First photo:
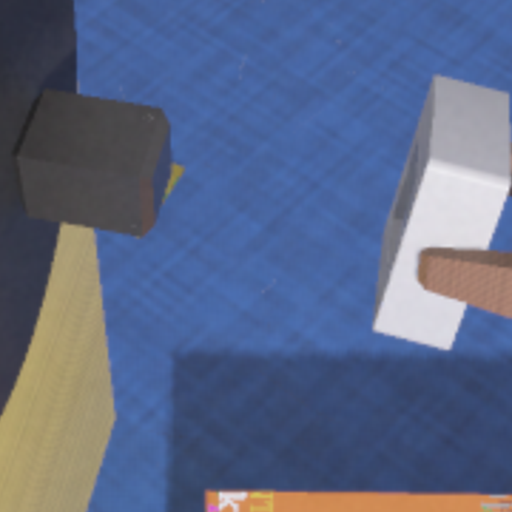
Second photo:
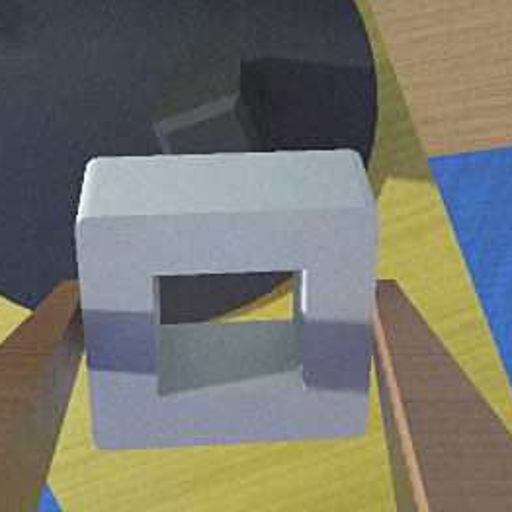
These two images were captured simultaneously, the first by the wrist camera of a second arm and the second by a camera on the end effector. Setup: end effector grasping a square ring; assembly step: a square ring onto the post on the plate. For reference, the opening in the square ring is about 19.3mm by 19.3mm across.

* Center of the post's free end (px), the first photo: (162, 174)
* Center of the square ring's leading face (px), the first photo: (403, 200)
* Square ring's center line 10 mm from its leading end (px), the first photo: (455, 213)
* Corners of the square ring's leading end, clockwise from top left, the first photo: (434, 71), (428, 161), (371, 334), (383, 232)
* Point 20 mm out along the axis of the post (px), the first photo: (265, 192)
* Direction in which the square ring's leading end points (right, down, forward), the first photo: [-0.97, -0.25, 0.02]
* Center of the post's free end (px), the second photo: (212, 154)
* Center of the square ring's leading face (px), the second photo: (226, 266)
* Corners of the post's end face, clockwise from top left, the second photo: (164, 134), (233, 109), (260, 173), (192, 198)
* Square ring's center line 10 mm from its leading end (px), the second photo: (229, 312)
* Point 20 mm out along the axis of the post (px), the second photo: (208, 199)
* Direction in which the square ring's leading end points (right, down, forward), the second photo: [-0.08, -0.40, 0.92]
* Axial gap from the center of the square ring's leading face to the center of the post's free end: 46 mm
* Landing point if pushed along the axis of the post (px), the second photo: (232, 147)
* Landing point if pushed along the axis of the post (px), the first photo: (167, 159)

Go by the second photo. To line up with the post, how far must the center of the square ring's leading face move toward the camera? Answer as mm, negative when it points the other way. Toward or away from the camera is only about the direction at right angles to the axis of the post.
-2

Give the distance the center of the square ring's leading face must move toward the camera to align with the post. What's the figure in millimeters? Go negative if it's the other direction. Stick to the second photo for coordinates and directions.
-2

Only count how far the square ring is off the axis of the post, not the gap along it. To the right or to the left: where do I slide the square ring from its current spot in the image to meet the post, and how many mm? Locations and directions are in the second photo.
To the left, 4 mm

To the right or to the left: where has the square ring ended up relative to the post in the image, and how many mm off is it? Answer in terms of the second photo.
To the right, 4 mm

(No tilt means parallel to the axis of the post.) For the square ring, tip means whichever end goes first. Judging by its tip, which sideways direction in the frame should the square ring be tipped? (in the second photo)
Right

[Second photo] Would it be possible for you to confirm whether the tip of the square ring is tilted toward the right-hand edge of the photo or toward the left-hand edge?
It is tilted toward the left-hand edge.

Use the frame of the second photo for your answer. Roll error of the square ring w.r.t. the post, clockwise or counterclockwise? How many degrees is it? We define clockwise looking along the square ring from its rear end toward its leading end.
21.2 degrees clockwise

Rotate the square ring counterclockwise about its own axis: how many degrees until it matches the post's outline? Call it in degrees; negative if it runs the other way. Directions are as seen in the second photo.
21.2

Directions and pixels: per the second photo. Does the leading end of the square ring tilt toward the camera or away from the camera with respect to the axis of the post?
Toward

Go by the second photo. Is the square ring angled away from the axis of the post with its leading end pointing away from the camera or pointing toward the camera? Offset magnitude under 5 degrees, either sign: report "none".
Toward

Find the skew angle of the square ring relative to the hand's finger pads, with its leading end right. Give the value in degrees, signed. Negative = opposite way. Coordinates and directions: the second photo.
-4.3
